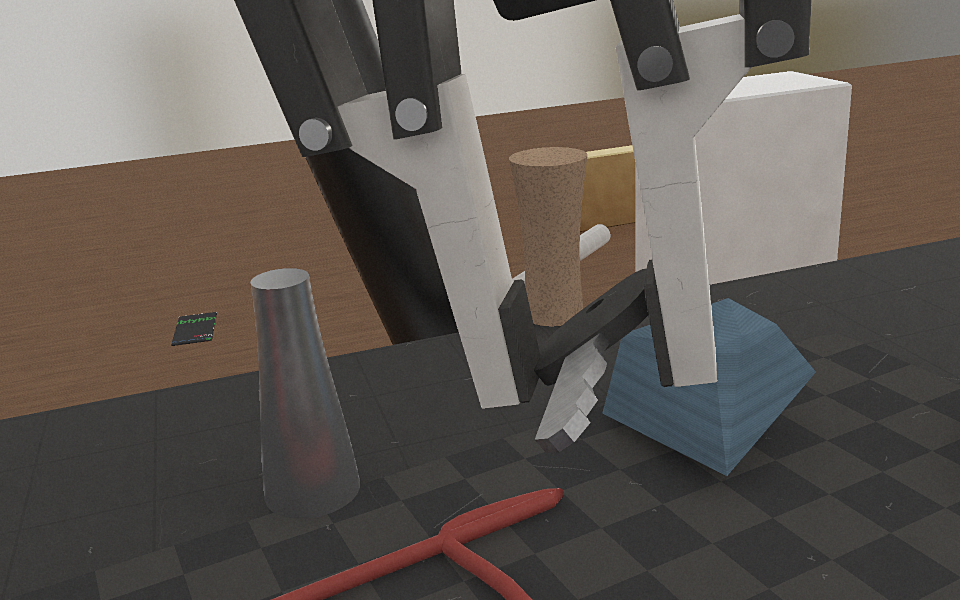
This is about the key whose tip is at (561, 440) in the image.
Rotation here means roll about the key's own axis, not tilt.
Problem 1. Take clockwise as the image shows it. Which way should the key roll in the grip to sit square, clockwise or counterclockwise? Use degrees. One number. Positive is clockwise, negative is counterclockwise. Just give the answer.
28

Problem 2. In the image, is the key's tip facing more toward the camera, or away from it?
Toward

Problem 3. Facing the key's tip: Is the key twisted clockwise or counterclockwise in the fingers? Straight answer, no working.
Counterclockwise

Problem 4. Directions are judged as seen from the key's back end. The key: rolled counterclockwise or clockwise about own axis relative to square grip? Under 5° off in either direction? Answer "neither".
Clockwise

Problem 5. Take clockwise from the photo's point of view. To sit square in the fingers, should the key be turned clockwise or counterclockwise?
Clockwise
